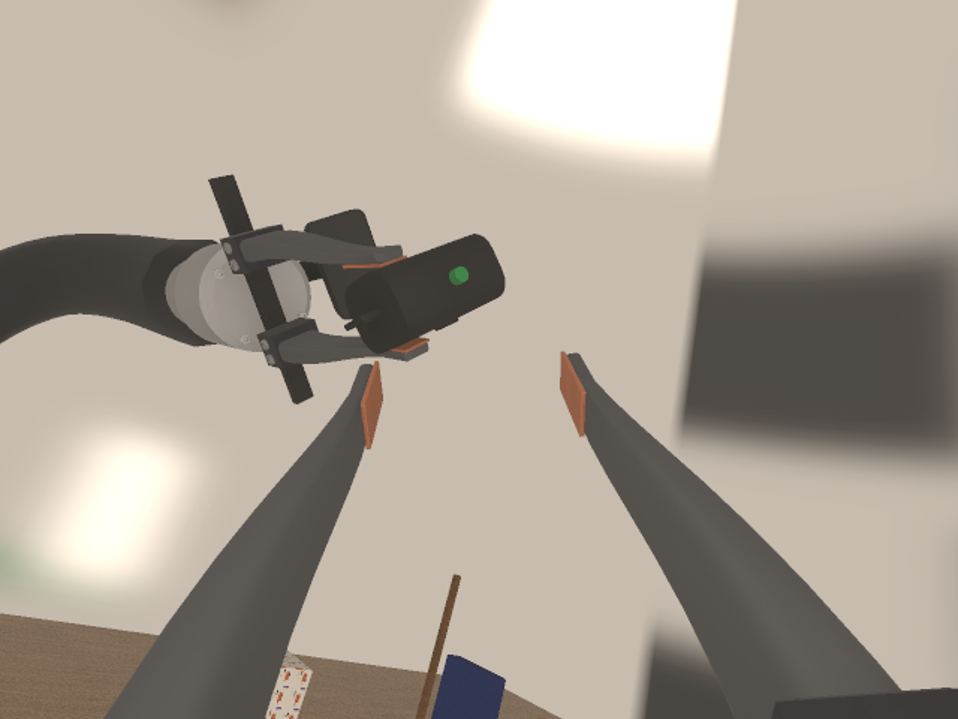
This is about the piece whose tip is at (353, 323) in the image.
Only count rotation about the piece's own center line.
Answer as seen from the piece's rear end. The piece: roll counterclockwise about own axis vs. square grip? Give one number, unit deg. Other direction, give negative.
-17.9
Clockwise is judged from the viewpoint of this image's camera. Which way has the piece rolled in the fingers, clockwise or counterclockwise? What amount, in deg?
Counterclockwise, 17.9 degrees
